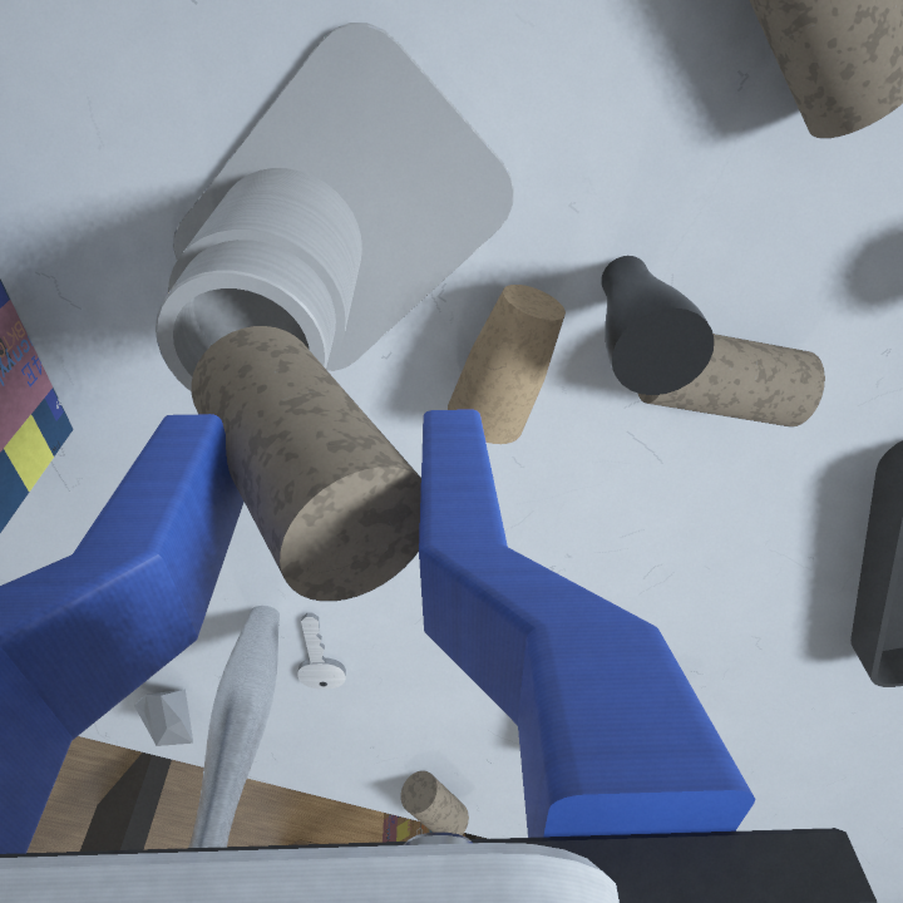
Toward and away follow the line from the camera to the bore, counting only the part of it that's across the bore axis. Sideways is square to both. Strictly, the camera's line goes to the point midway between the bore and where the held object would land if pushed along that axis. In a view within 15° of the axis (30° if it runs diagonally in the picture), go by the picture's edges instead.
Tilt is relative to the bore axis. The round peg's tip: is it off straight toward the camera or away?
Away, by 18°.

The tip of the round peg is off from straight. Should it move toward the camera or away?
toward

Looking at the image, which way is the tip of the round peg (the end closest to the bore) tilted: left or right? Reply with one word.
left

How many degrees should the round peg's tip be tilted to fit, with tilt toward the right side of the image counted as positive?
25°

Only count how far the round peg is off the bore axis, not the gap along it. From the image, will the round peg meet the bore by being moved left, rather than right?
Yes

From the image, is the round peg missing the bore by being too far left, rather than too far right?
No
